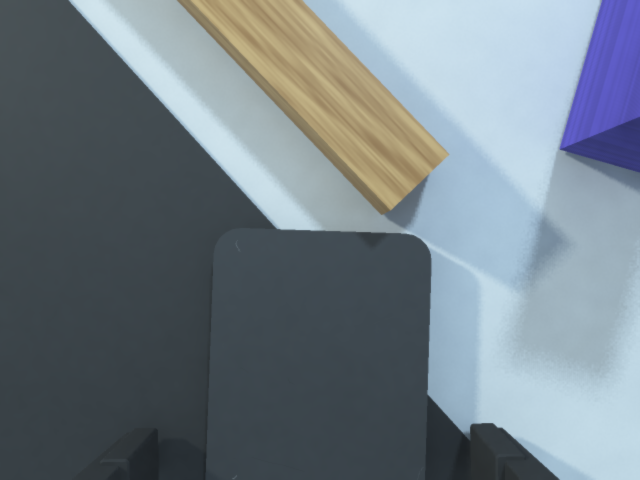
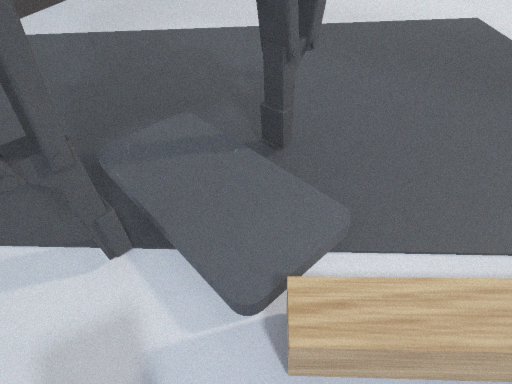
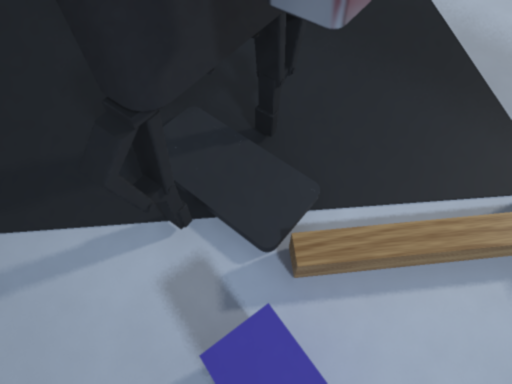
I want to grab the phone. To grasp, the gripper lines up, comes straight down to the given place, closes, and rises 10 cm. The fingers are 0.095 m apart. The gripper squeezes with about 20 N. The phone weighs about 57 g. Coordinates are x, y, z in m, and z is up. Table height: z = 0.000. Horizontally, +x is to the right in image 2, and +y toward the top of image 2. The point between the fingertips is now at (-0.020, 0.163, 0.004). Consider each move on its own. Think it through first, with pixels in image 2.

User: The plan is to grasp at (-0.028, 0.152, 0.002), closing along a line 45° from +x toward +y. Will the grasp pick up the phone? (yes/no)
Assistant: Open fingertips: (99, 260) and (258, 157)
Their height above the table: 0.002 m
Way in: clear.
The fingers overlap it by 0.006 m from their tips.
Width at the pads: 0.064 m
Once gripped, the pads press on it head-on.
Weight: about 57 g
Center of mass: (207, 184), 0.002 m horizontally from the middle of where it's gripped
The pads can hold that.
Answer: yes

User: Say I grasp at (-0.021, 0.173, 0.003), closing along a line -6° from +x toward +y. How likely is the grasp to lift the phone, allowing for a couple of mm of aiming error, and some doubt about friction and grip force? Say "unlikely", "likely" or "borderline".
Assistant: Open fingertips: (126, 170) and (298, 176)
Their height above the table: 0.003 m
Way in: a finger hits the phone at (117, 155).
Answer: unlikely
